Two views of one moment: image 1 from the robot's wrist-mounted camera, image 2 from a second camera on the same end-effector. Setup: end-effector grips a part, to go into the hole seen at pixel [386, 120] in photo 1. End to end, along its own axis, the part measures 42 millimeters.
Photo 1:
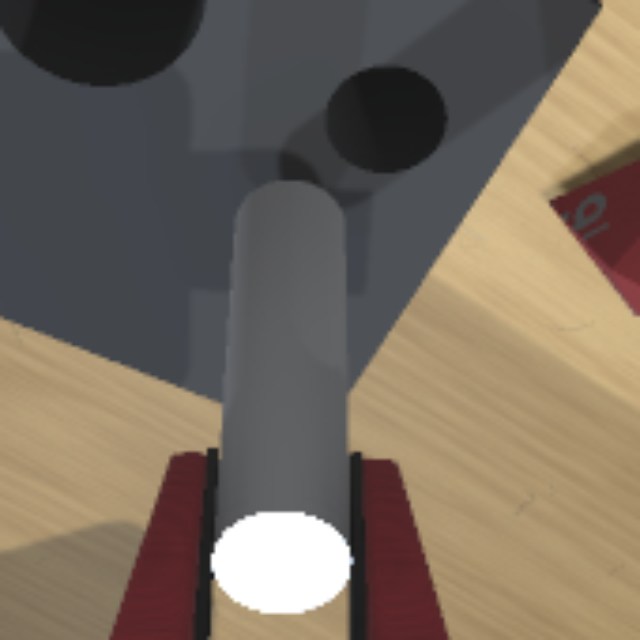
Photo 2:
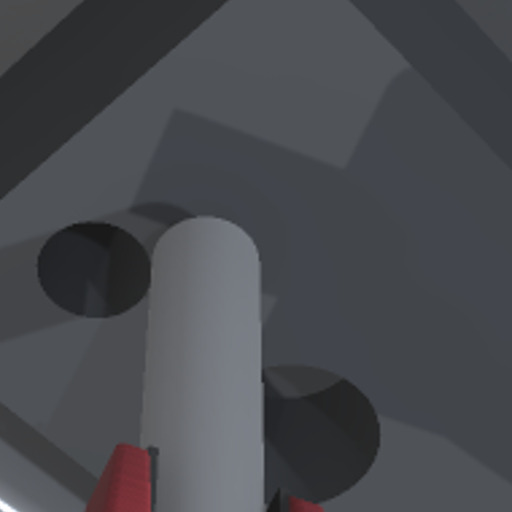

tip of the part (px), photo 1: (289, 227)
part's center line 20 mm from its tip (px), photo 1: (286, 369)
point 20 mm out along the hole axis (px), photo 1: (393, 251)
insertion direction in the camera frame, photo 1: [-0.01, -0.62, 0.78]
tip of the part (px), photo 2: (205, 263)
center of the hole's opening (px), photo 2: (94, 270)
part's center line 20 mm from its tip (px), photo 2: (202, 400)
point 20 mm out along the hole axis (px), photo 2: (79, 403)
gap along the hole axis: 5.2 mm
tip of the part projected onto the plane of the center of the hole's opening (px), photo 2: (206, 231)
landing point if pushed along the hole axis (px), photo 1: (290, 194)

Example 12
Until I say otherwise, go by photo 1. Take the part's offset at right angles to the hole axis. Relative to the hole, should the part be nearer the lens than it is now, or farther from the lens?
Nearer

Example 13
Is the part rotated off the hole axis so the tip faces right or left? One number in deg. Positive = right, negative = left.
0
